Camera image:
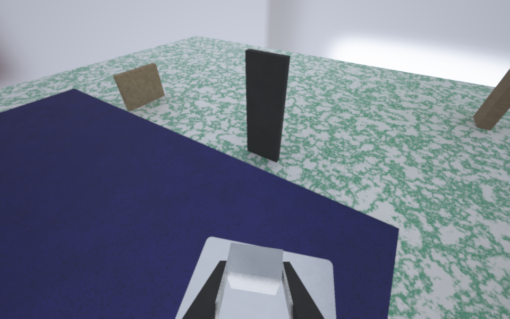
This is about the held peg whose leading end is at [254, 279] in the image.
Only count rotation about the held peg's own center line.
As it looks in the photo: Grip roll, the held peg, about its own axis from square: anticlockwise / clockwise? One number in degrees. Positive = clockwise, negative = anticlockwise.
7
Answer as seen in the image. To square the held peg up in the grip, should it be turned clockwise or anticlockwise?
Anticlockwise
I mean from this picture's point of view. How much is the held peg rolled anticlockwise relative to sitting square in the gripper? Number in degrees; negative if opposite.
-7
